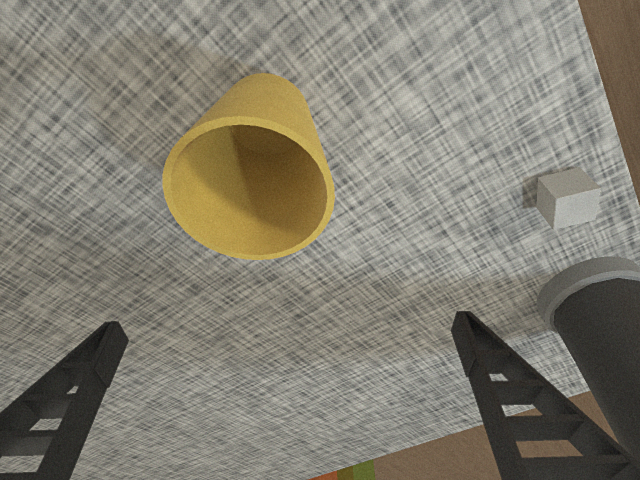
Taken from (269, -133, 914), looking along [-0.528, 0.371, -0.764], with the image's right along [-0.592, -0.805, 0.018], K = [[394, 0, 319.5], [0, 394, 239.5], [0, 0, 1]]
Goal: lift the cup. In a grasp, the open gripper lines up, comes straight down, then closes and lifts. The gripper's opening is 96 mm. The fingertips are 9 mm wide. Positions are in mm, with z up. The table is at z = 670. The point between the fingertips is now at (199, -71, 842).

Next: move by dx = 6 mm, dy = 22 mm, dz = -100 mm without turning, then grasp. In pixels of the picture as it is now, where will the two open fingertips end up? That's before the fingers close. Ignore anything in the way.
(157, 177) and (350, 171)

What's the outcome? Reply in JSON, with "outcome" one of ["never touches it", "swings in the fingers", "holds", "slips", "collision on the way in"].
{"outcome": "holds"}

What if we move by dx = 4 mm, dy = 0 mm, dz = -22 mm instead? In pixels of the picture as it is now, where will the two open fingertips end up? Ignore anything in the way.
(138, 269) and (429, 261)

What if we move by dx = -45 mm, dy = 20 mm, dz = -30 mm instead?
(211, 341) and (434, 335)

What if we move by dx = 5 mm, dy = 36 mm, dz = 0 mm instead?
(41, 365) and (343, 356)

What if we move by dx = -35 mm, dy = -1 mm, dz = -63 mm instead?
(239, 255) and (447, 248)
